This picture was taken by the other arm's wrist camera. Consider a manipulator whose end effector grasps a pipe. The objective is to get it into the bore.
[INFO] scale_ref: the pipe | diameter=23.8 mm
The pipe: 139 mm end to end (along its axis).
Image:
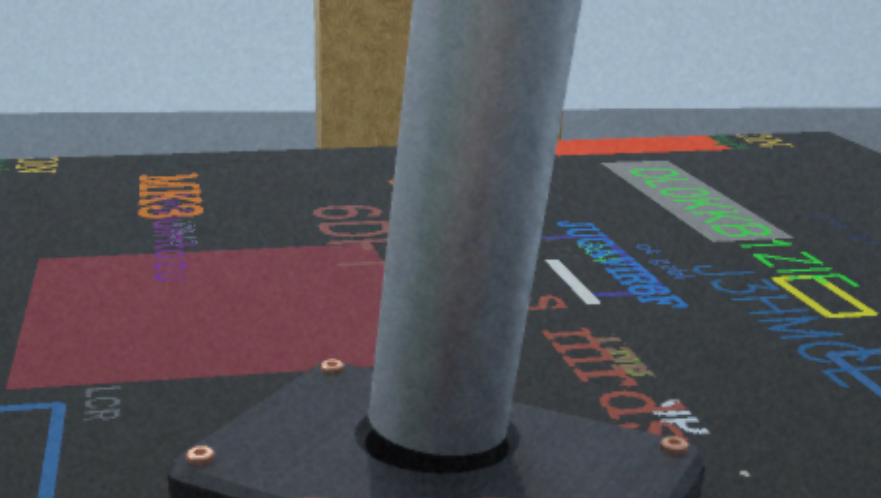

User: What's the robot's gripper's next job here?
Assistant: Swing the pipe's rear end 5° left, pivoting on its bottom. Then guide it straight in.

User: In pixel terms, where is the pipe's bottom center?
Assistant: (437, 421)

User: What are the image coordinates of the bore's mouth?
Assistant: (437, 434)

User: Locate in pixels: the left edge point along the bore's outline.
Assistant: (365, 431)

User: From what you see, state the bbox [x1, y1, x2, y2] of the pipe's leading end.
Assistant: [369, 390, 506, 455]

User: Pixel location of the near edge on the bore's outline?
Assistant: (435, 468)

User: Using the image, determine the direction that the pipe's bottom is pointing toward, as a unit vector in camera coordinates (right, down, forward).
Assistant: [-0.10, 0.86, 0.49]

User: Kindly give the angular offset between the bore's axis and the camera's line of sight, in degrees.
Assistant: 63

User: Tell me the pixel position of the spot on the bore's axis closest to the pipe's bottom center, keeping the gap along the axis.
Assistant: (437, 420)

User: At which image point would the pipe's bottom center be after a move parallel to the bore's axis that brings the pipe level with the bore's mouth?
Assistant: (437, 434)
